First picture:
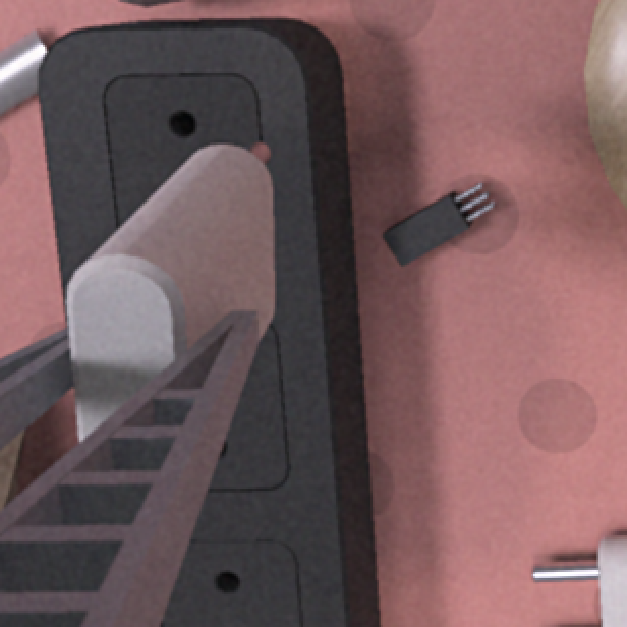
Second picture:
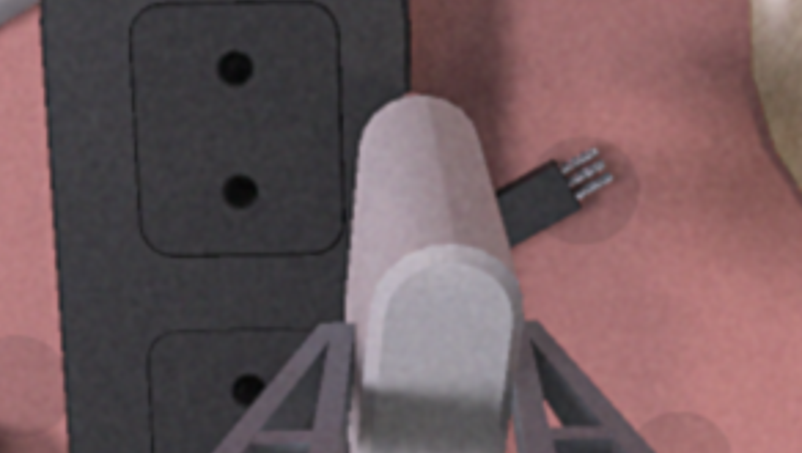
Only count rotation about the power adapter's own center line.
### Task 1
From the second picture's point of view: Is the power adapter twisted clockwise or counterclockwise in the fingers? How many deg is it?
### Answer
Clockwise, 7 degrees
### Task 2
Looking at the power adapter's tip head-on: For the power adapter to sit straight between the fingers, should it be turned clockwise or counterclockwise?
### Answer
Clockwise
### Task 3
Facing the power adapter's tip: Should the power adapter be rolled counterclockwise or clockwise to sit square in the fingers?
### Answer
Clockwise
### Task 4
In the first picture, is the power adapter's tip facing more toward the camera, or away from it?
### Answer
Away
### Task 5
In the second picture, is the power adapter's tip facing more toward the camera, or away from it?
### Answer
Away
